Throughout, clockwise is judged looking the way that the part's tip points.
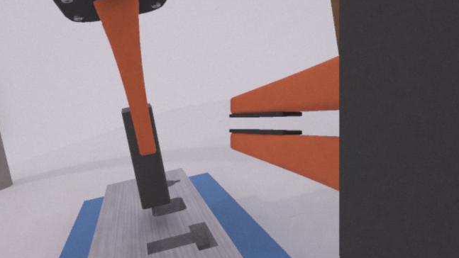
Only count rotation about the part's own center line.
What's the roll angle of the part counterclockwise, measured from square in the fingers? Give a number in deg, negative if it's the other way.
0
